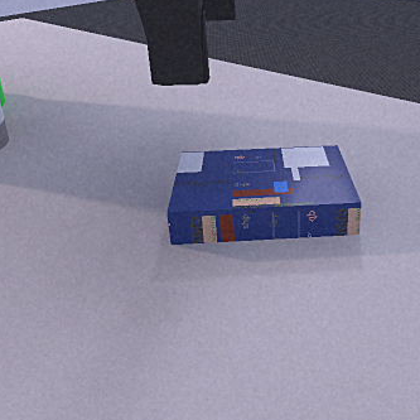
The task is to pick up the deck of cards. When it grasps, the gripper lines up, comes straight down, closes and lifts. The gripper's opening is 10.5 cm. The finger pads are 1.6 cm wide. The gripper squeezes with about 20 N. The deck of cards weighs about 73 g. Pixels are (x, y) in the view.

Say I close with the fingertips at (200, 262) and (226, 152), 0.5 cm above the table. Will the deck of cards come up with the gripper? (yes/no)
yes
